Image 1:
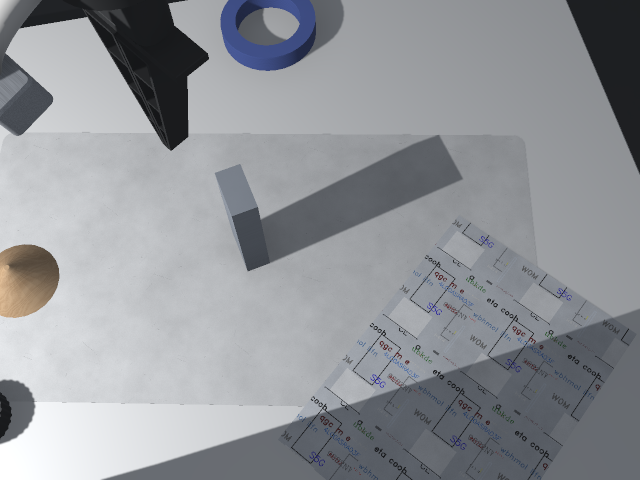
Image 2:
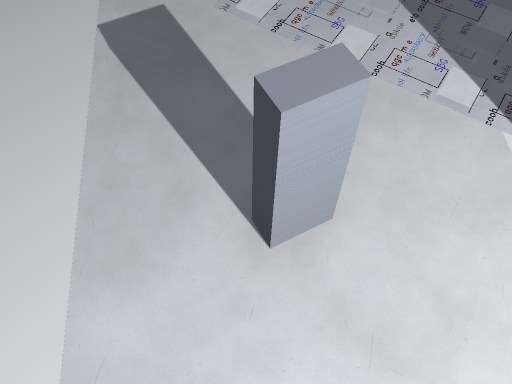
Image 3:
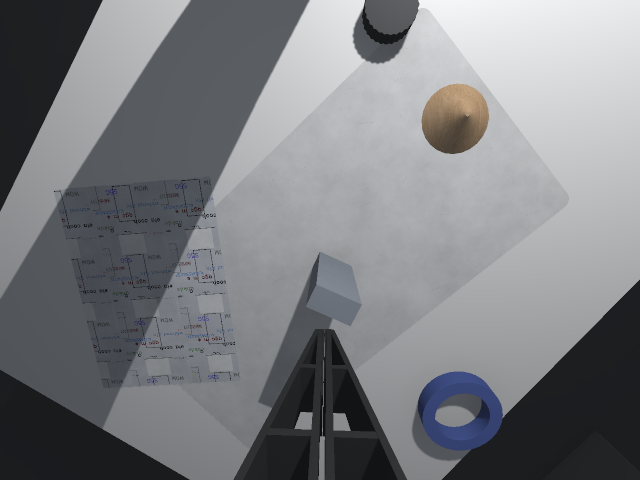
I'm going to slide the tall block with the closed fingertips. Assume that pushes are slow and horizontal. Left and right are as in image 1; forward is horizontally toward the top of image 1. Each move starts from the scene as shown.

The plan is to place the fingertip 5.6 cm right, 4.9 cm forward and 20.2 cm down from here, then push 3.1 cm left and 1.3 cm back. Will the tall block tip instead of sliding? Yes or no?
Yes

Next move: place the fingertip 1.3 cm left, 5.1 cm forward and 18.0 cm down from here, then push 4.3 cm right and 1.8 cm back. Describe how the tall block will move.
It starts to tip over.
